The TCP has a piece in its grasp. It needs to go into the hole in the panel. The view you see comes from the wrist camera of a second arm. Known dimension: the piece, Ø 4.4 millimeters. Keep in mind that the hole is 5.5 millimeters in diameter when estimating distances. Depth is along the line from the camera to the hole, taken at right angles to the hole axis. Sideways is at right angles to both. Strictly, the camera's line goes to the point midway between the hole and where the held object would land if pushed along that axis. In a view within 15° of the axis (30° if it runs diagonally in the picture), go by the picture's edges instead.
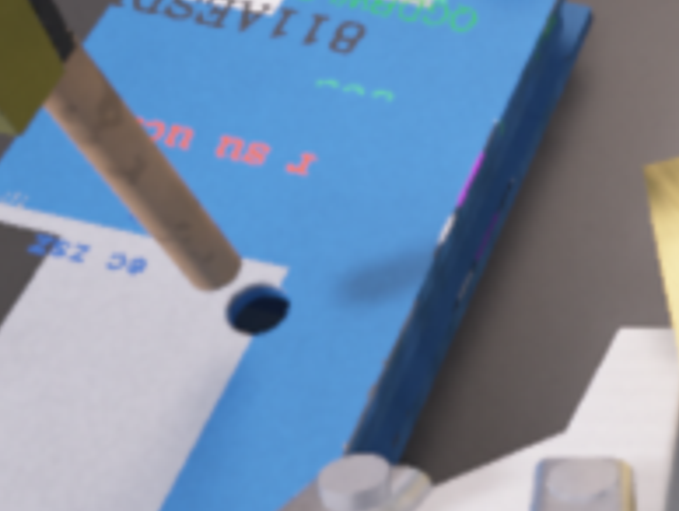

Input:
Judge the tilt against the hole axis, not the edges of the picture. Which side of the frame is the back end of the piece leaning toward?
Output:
Left
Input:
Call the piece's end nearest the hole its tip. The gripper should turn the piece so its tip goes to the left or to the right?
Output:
So the tip goes to the left.
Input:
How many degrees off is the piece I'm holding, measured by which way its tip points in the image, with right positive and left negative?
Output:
5°
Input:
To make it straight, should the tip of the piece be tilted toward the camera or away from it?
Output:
The tip should be tilted 5° away from the camera.
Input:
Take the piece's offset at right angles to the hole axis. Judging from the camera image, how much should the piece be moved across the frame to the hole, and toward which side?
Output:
1.3 mm toward the right
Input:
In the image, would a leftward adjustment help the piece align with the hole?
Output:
No
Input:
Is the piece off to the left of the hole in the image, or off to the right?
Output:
It's off to the left.
